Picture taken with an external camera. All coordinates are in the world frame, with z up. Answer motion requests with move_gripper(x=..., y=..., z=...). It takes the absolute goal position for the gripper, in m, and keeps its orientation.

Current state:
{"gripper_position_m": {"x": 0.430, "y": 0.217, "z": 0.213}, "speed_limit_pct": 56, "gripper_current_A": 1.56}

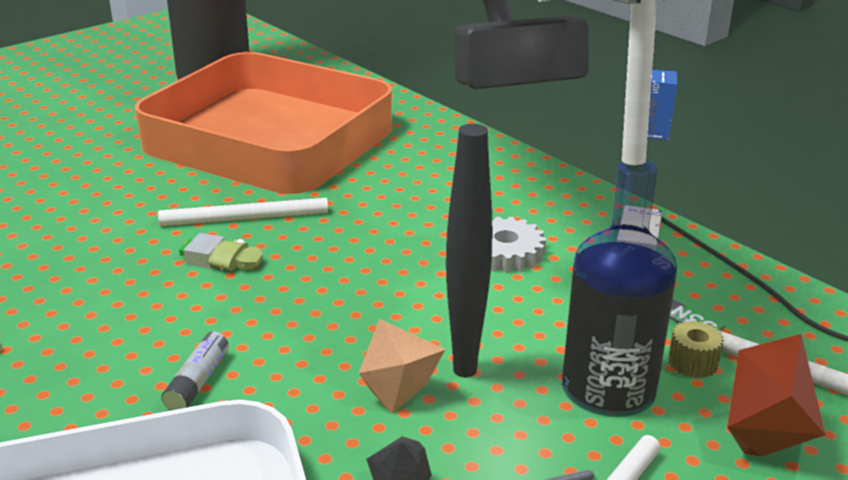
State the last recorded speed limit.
56%
